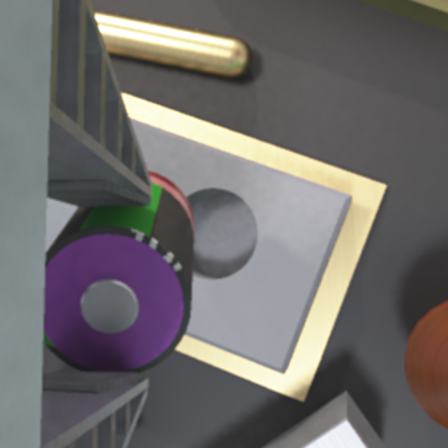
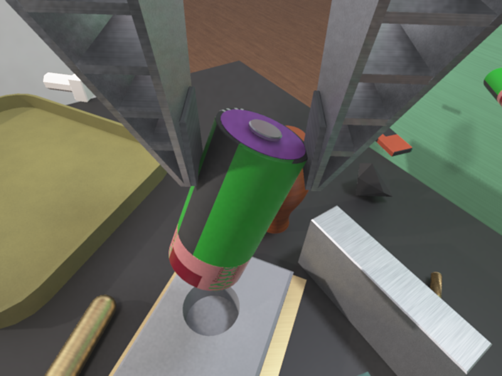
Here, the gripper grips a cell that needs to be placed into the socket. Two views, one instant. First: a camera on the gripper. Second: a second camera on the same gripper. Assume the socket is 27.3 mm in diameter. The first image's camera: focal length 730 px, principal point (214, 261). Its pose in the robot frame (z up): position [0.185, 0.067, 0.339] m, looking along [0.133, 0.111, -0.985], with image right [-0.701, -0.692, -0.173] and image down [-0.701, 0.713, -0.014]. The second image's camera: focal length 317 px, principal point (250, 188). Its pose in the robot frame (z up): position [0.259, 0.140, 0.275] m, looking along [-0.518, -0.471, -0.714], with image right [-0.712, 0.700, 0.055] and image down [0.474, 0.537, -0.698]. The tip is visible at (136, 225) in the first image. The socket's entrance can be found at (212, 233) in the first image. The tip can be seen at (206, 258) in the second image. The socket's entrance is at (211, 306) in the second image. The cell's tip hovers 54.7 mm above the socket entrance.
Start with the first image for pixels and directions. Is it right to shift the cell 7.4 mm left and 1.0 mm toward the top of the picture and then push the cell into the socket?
No. That move goes the wrong way. Swing the cell's back end 10.4° left and 18.3° toward the top of the picture, pivoting on its tip. Move the cell 7.4 mm right and 1.0 mm toward the top of the picture. Then push it straight in.
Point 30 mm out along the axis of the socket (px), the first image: (191, 227)
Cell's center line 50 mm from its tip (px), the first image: (110, 304)
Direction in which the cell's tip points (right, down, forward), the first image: [-0.02, -0.30, 0.95]
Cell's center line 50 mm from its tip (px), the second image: (264, 132)
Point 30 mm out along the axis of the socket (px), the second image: (209, 275)
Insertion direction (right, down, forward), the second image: [-0.05, 0.70, 0.71]
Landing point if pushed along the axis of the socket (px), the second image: (211, 322)
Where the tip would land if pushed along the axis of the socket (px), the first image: (187, 237)

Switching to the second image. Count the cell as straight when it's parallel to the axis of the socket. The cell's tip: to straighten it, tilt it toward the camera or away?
Away, by 7.5°.
